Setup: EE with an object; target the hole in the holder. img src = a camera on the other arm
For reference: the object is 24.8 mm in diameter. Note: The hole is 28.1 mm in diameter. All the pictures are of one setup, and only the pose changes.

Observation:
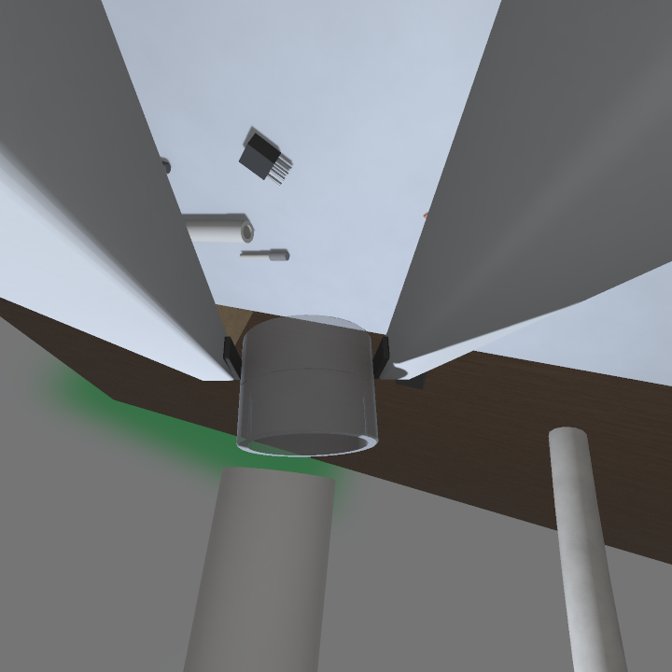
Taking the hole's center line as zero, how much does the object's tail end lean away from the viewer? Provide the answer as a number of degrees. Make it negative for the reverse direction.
3

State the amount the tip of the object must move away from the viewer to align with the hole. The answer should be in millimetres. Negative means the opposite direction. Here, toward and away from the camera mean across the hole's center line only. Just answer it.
2

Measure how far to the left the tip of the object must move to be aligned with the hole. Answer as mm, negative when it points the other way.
-6

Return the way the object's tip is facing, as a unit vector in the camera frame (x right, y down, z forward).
[0.10, -0.92, 0.38]

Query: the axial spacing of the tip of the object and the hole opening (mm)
7 mm

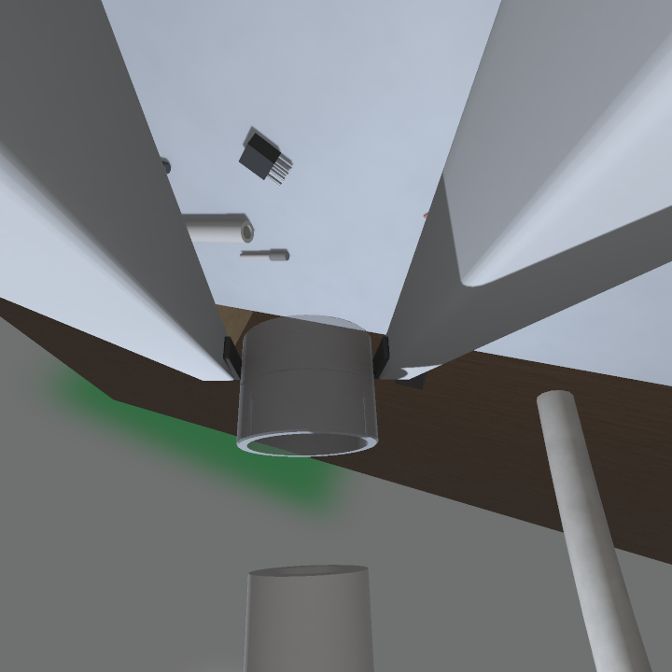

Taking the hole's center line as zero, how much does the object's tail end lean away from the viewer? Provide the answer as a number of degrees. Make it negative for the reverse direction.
0

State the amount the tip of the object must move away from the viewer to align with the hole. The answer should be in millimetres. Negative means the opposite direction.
0

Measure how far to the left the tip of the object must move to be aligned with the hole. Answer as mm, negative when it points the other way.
0

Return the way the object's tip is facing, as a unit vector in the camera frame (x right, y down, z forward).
[-0.03, -0.91, 0.41]

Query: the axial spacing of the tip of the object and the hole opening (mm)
25 mm

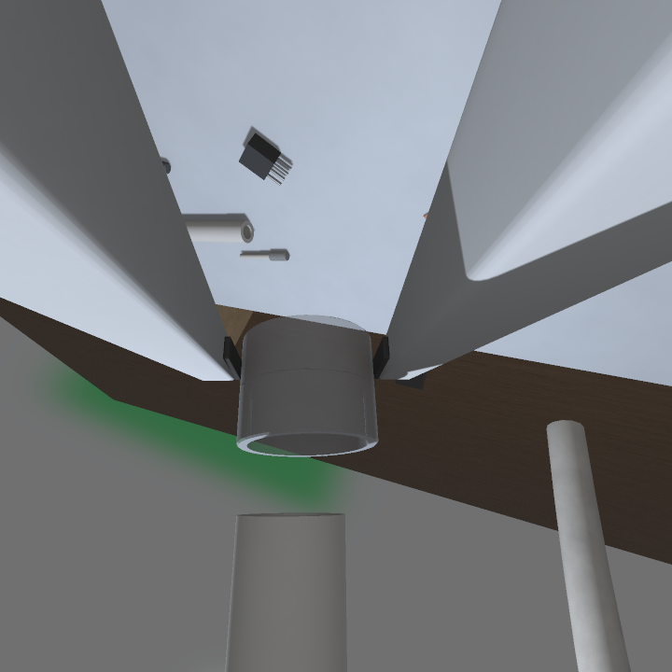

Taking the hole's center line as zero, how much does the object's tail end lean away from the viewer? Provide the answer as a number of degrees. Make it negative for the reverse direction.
3

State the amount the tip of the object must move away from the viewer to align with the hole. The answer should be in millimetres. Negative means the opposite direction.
-6

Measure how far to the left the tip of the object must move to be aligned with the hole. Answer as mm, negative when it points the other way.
-4

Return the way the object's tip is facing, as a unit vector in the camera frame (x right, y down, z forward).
[-0.01, -0.93, 0.36]

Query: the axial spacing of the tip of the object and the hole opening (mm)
14 mm

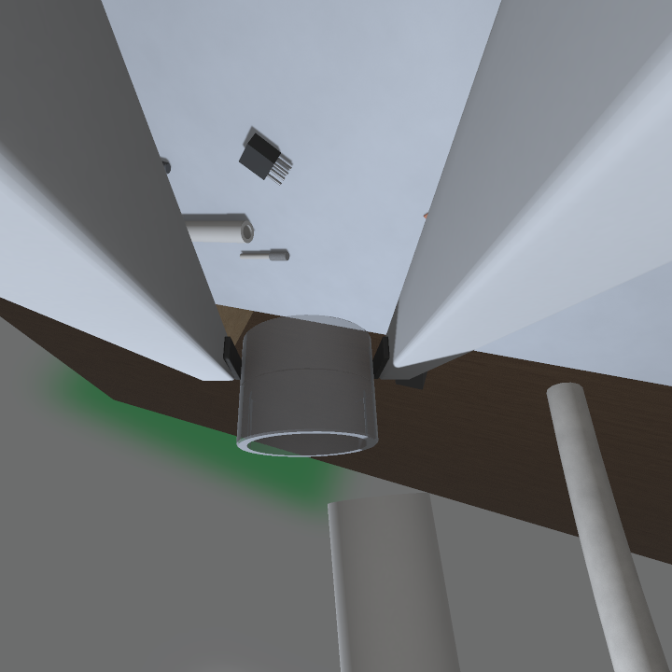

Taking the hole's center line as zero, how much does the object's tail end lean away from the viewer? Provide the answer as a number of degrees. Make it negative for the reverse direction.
0

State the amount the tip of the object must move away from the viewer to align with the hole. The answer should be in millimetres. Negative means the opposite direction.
-10

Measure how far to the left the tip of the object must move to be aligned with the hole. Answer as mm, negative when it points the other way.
16

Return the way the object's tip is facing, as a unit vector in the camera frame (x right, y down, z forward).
[-0.09, -0.91, 0.41]

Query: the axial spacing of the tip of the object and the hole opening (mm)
12 mm

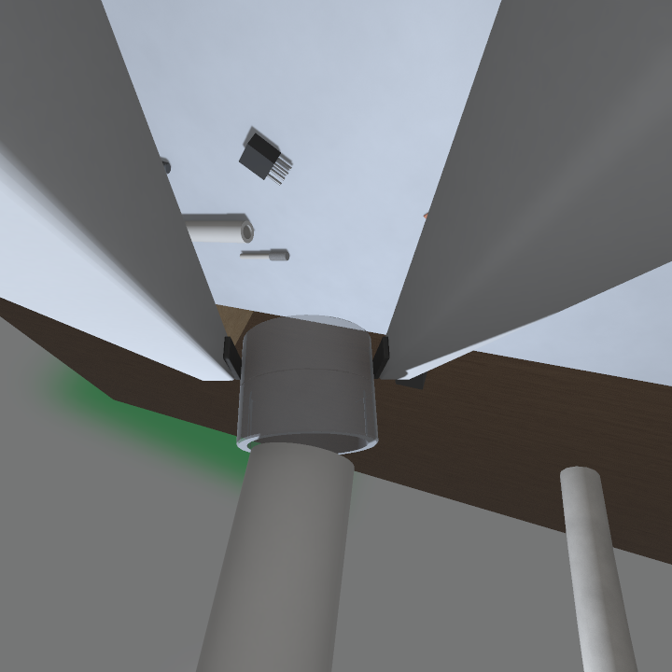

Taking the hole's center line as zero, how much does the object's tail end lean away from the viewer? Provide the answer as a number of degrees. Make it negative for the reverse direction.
-8

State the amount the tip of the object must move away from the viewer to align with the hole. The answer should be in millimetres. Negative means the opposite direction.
-3

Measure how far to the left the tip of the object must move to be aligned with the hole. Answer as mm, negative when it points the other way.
-1

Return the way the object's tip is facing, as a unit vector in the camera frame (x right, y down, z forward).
[0.13, -0.83, 0.54]

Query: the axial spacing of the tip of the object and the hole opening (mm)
3 mm

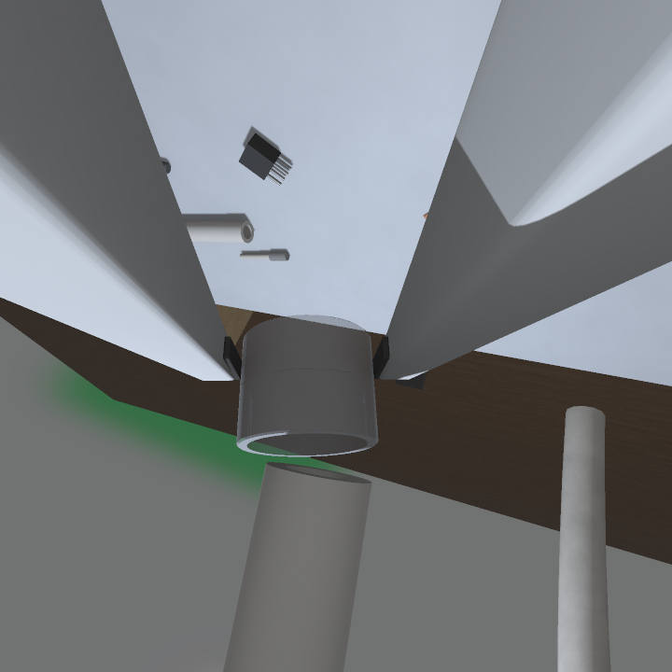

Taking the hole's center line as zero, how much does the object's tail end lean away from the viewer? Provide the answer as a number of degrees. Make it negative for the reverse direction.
11

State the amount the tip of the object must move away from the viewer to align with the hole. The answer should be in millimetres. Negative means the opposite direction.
-2

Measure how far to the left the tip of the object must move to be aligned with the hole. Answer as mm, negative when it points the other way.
2

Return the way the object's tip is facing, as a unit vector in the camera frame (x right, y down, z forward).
[0.18, -0.96, 0.23]

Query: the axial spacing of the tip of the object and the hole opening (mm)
6 mm

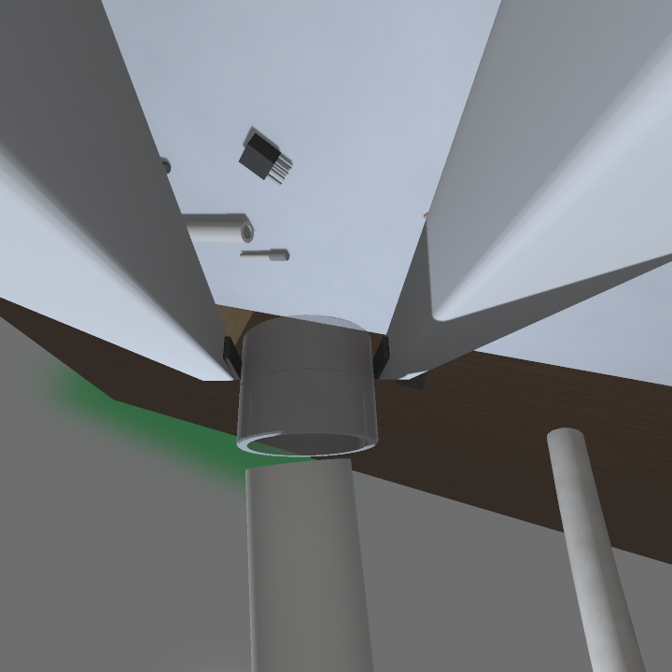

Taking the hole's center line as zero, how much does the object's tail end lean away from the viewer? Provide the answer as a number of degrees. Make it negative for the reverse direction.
5

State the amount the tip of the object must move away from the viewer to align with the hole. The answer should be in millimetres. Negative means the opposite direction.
-4

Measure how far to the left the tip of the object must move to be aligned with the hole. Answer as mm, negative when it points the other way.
-2

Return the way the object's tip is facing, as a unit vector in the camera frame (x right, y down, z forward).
[-0.10, -0.94, 0.32]

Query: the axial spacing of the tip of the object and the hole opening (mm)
4 mm

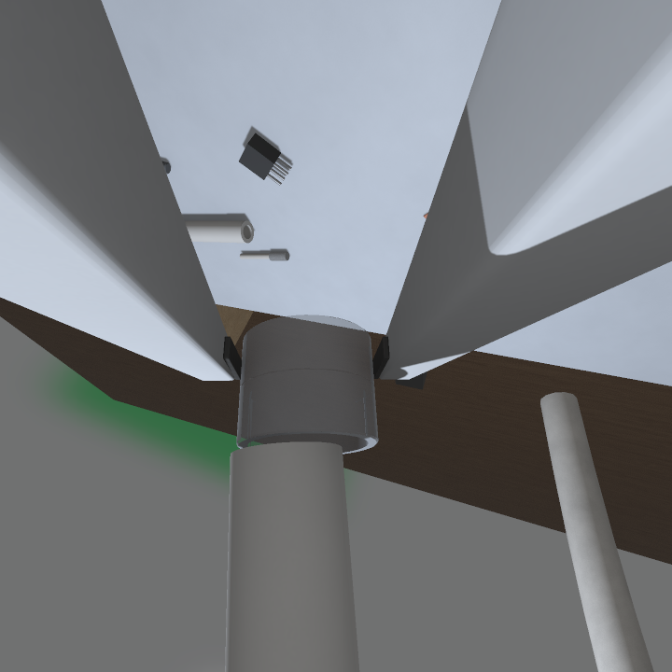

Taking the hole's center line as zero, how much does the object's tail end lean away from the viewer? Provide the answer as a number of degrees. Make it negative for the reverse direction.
1

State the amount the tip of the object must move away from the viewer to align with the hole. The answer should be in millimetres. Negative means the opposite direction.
3

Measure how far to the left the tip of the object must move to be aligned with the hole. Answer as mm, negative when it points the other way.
-5

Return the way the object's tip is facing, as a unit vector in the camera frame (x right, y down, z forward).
[-0.07, -0.92, 0.40]

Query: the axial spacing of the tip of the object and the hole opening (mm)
2 mm
